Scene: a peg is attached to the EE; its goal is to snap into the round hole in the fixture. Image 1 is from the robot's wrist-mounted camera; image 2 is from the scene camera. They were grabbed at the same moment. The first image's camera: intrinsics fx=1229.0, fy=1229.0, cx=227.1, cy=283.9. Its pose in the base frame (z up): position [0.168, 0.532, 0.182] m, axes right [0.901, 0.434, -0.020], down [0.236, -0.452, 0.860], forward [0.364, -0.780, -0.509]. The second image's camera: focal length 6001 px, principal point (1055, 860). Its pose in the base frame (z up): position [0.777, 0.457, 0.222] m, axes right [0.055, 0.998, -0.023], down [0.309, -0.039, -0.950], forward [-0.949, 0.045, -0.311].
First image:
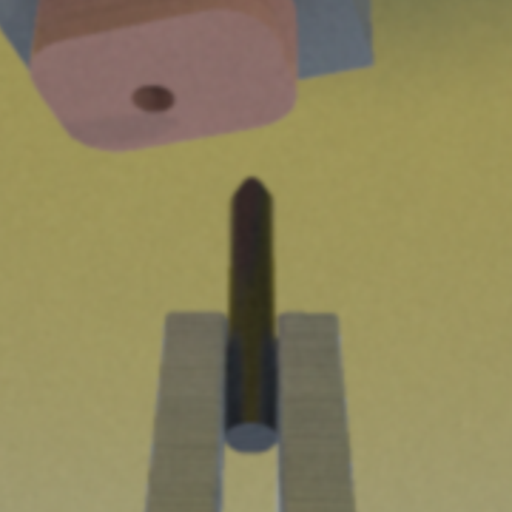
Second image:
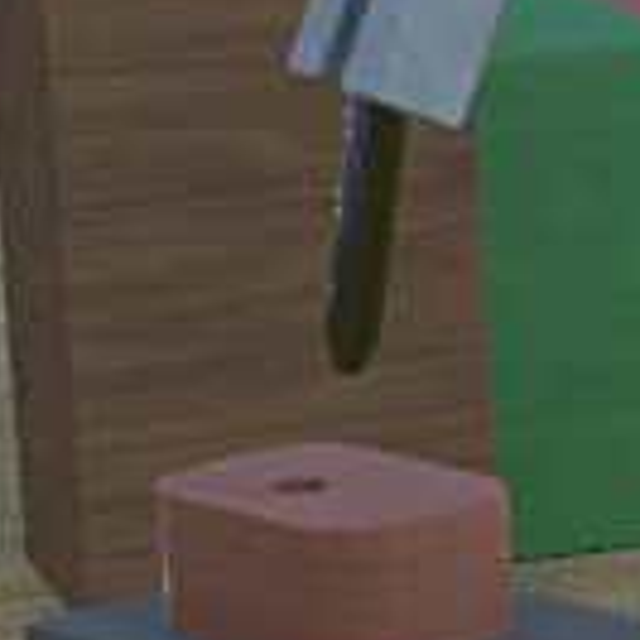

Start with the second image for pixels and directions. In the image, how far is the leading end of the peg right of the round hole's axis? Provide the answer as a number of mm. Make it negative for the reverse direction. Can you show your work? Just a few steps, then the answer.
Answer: Tip at (347, 372), round hole at (299, 485)
Gap along the axis ≈ 13.8 mm
Pushed straight in, it lands at (356, 514)
Its miss has a component of 55.1 px right
Scale that way ≈ 10.54 px/mm
Offset = 55.1 / 10.54 = 5.2 mm
=> 5.2

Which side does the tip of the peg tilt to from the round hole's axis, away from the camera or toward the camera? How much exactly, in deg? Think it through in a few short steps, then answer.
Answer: If it were straight, the peg would be seen about 77° from end-on
It's seen about 81° from end-on
Its rear end leans 81 - 77 = 4° away from the camera, so its tip points toward the camera
=> Toward, 4°

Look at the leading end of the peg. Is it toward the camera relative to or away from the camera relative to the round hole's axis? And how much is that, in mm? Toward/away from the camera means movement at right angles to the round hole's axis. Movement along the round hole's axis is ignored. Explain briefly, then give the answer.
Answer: The second image: tip at (347, 372), round hole at (299, 485)
The first image: tip at (252, 183), round hole at (153, 98)
Let g be the gap along the axis, d the offset away from the second image's camera, and s the offset to the right in the second image
s ≈ 5.2 mm
In the second image it looks 10.3 mm out along the axis: 0.97 g + 0.25 d = 10.3
In the first image it looks 13.1 mm across the axis (right is positive): -0.96 d + 0.28 s = 13.1
Solving: g = 13.7 mm, d = -12.1 mm
=> Toward, 12.1 mm

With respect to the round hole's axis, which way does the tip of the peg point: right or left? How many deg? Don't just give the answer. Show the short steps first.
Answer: Tip at (347, 372)
20 mm back along its center line: (374, 161)
If it were straight, that would be at (334, 162)
The difference has a component of 39.3 px right
At about 10.81 px/mm, that's 39.3 / 10.81 = 3.6 mm
Its rear end leans asin(3.6 / 20) = 10° that way, so its tip points left
=> Left, 10°
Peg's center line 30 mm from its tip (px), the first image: (251, 371)
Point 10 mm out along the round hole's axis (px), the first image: (149, 159)
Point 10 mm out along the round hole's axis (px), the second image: (292, 384)
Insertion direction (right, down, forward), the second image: [0.02, 0.95, 0.31]
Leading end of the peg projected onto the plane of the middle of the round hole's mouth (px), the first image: (253, 98)

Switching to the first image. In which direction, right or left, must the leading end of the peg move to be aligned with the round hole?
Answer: Left

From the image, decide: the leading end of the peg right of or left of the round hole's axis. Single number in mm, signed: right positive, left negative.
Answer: 13.2
